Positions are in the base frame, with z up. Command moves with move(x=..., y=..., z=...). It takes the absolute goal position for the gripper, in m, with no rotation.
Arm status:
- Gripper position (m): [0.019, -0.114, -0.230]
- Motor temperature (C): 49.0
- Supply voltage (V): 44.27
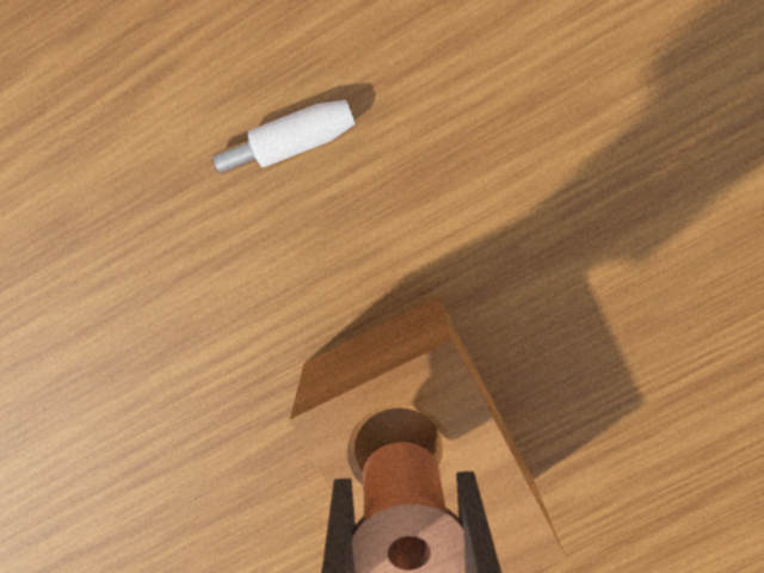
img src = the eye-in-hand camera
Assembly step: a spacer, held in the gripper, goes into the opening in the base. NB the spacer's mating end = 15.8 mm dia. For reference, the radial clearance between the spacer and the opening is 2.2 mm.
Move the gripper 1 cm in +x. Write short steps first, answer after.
Now at [0.019, -0.114, -0.230]
Move by [0.010, 0.000, 0.000]
x: 0.019 + 0.010 = 0.029
y: -0.114 + 0.000 = -0.114
z: -0.230 + 0.000 = -0.230
Answer: move(x=0.029, y=-0.114, z=-0.230)

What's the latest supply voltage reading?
44.27 V
